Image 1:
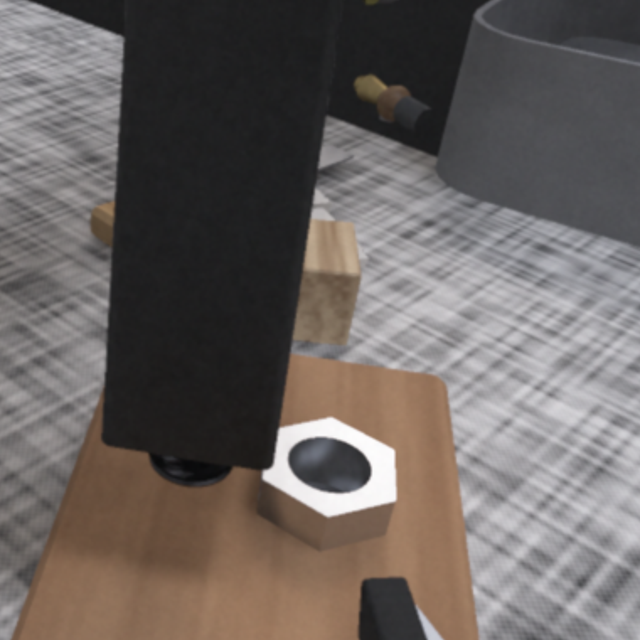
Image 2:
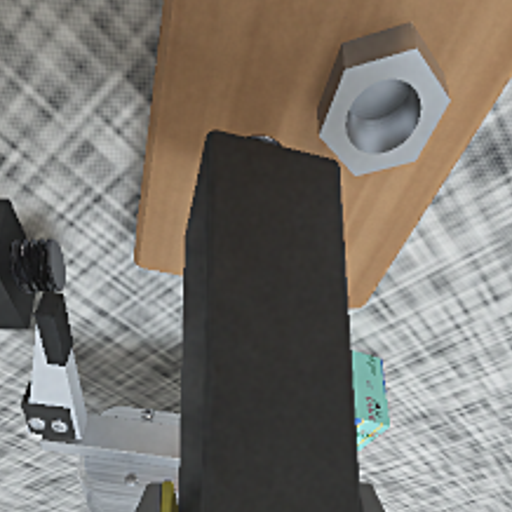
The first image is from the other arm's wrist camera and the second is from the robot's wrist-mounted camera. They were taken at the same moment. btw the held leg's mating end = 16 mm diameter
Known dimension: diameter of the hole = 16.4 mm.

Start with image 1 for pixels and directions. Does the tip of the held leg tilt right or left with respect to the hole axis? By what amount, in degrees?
0°
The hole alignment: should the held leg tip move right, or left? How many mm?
25 mm right
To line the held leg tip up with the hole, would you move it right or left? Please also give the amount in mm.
25 mm right
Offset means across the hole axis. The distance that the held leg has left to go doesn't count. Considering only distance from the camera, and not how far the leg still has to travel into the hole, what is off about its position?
It is too close to the camera
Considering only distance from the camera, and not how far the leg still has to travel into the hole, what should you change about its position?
Move it farther from the camera
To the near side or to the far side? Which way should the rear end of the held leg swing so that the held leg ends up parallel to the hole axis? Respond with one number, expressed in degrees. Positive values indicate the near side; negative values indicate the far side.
0
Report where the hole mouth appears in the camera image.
(329, 464)
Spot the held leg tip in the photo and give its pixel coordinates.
(191, 459)
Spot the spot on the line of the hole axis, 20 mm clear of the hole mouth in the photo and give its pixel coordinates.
(348, 382)
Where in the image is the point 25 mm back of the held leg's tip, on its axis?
(203, 346)
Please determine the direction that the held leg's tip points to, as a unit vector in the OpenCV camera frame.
[-0.05, 0.80, 0.60]
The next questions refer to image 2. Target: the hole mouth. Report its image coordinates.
(382, 118)
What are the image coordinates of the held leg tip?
(256, 166)
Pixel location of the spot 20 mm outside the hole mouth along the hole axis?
(392, 179)
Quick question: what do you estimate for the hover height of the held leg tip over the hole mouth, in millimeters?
7
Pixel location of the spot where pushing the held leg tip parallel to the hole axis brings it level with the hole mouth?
(256, 146)
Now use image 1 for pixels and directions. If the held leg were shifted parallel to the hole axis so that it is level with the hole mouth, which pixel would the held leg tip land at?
(188, 488)
